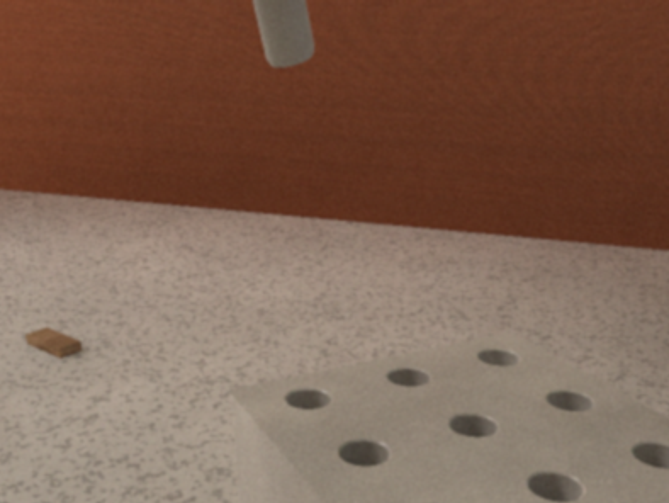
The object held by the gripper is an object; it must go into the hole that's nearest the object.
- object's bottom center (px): (291, 58)
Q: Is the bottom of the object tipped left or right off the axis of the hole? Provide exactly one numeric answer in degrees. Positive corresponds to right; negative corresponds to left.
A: 12
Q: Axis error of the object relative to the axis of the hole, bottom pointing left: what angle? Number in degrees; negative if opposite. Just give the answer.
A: -12
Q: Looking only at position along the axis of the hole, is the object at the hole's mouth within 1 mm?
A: no
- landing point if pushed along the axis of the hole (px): (296, 396)
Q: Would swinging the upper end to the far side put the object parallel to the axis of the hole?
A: yes
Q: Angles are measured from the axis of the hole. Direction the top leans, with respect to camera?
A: Toward the camera.
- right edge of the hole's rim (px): (330, 398)
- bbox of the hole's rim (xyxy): [286, 388, 330, 408]
